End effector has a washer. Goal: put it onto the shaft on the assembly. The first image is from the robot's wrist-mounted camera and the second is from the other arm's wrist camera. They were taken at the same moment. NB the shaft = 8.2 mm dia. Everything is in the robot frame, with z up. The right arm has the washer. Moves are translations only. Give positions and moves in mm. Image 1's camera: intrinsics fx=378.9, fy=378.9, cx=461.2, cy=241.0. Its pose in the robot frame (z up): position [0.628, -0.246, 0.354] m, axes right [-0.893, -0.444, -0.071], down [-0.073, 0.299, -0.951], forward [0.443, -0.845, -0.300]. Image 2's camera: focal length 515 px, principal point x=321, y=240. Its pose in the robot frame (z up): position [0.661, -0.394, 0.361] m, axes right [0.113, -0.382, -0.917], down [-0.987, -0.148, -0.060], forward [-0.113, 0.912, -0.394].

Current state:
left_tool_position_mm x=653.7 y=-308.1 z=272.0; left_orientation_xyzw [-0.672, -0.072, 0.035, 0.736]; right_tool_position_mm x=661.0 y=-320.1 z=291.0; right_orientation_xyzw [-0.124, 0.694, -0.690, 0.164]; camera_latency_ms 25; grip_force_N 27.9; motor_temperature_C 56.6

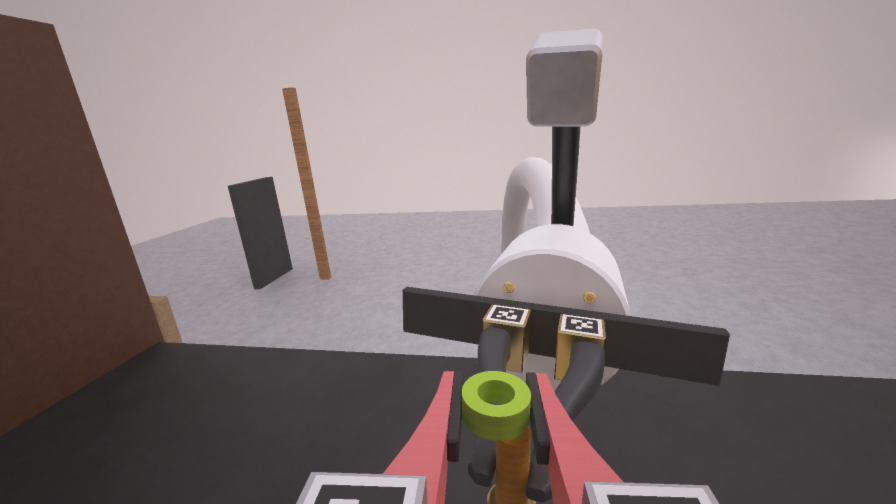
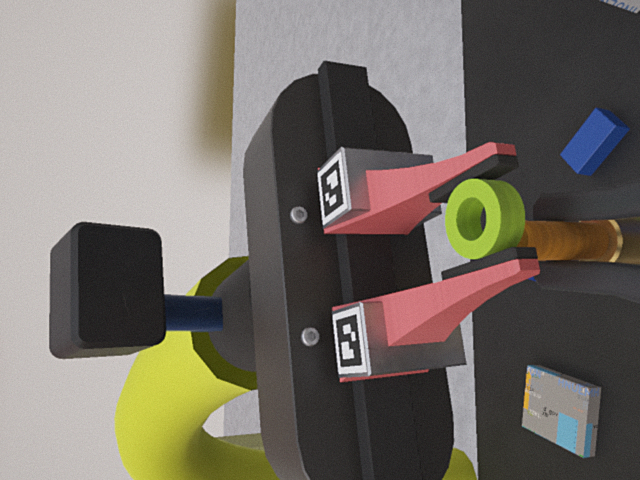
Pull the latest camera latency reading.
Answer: 25 ms
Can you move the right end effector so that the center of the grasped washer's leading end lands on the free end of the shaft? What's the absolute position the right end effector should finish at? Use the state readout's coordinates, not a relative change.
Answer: x=657.2 y=-321.9 z=286.8
